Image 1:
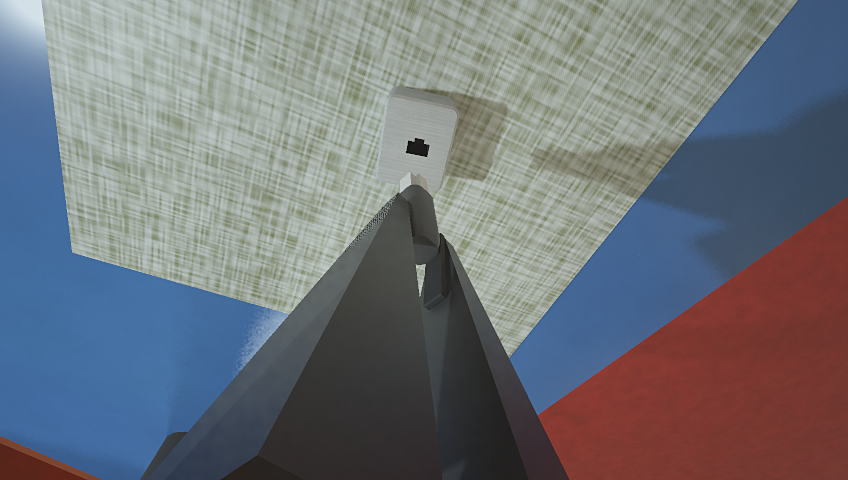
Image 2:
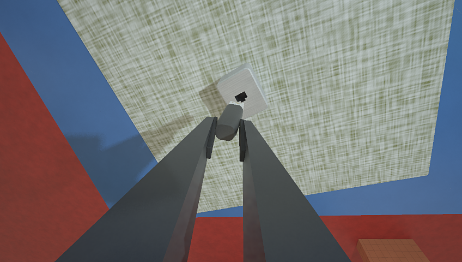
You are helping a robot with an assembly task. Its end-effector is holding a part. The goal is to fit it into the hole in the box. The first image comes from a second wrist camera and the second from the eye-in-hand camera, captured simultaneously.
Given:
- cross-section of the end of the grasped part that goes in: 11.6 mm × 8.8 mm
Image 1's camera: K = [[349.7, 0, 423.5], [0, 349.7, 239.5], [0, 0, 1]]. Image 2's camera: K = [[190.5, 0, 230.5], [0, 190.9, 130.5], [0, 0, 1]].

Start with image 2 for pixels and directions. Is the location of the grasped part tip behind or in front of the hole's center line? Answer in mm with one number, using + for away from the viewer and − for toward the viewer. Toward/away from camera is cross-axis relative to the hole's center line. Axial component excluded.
-4.3

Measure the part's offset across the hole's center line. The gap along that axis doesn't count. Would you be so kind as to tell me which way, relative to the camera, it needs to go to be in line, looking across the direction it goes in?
Away from the camera

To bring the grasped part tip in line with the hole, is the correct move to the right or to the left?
right

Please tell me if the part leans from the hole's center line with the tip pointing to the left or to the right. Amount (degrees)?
5.2 degrees right

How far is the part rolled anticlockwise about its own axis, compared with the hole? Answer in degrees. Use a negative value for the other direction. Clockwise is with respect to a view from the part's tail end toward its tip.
-35.3

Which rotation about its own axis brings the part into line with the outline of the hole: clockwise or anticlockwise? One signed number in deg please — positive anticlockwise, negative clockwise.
35.3
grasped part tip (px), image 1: (413, 184)
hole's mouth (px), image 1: (417, 148)
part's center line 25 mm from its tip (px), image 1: (416, 212)
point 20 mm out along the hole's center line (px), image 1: (417, 161)
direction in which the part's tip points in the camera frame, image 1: [-0.06, -0.58, 0.81]
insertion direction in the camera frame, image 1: [-0.01, -0.52, 0.85]
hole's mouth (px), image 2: (241, 96)
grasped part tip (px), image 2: (236, 105)
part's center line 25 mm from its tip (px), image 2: (231, 117)
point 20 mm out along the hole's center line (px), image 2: (240, 103)
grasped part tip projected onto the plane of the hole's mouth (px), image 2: (239, 92)
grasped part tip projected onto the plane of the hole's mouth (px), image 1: (415, 157)

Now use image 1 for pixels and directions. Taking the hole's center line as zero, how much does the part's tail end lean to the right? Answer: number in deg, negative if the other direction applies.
3.4

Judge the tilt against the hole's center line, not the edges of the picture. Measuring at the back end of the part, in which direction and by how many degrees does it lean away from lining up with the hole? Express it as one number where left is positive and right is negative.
-3.4°
